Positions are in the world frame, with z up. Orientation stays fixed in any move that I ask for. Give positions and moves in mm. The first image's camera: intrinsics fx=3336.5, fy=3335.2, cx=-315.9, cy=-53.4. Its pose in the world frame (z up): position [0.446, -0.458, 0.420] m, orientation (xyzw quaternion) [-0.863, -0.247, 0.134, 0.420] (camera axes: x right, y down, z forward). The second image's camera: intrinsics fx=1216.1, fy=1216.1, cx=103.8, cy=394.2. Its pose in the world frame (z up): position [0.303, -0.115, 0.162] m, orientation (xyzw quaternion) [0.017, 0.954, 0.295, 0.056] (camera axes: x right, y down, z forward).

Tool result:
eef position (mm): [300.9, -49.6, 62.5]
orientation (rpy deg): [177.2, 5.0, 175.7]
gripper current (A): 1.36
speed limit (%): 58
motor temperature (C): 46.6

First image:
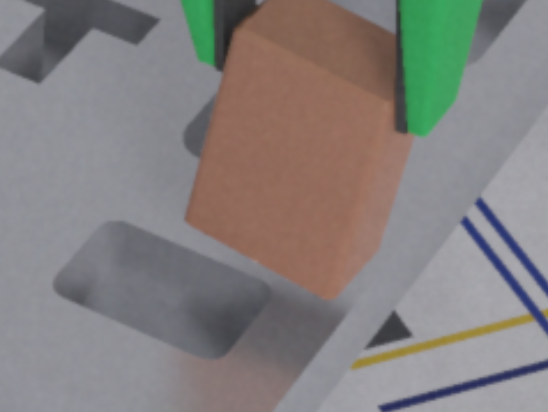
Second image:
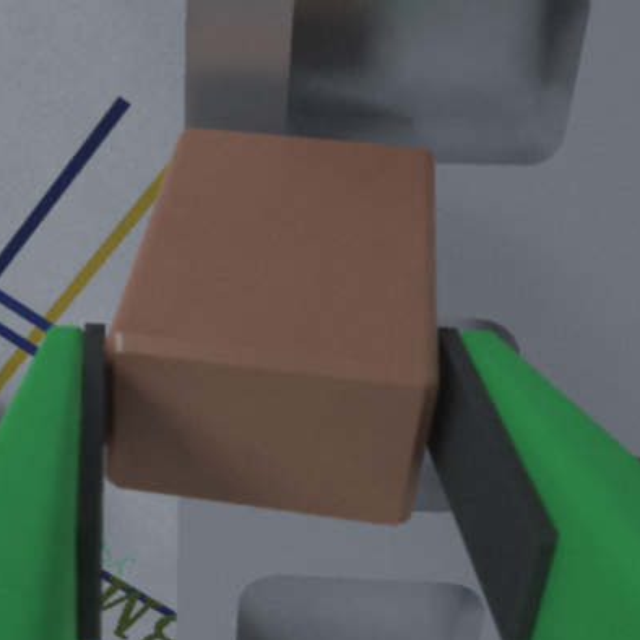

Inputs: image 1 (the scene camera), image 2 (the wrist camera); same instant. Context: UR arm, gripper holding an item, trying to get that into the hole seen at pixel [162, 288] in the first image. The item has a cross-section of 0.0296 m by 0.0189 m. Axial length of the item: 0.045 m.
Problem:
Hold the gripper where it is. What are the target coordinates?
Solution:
[300.9, -49.6, 62.5]
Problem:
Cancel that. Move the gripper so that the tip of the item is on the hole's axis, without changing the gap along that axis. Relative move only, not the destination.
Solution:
[-15.8, -12.2, 0.0]
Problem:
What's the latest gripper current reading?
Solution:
1.36 A
